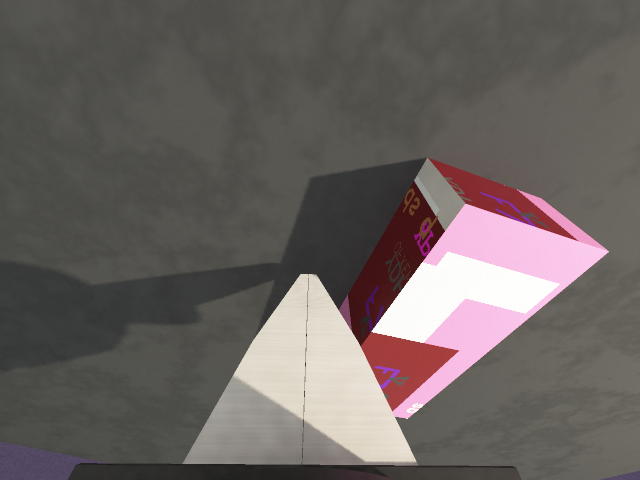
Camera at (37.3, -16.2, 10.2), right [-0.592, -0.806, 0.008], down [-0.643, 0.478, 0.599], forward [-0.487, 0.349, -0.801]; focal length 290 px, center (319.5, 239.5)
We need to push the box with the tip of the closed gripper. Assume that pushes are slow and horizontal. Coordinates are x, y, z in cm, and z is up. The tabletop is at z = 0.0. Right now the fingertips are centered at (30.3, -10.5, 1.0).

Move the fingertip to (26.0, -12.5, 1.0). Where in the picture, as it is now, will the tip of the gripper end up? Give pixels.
(394, 312)

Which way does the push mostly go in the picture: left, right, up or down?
right

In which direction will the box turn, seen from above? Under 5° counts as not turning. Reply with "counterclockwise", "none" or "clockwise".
counterclockwise

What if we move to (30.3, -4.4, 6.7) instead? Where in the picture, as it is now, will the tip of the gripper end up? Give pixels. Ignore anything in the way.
(169, 464)

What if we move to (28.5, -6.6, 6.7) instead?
(249, 466)

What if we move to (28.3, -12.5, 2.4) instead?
(376, 308)

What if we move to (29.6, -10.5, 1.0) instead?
(317, 288)

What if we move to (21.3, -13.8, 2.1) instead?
(463, 364)

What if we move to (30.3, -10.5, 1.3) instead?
(308, 283)
